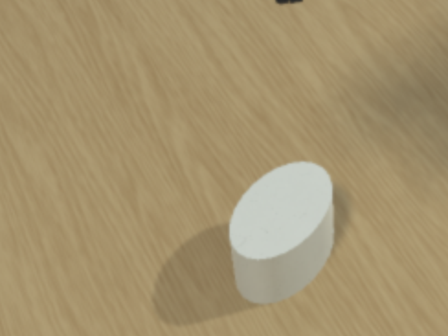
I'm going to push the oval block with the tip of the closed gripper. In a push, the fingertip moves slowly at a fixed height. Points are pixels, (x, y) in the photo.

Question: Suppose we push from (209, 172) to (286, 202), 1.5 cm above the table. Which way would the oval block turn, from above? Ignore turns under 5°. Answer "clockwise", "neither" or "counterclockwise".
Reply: clockwise
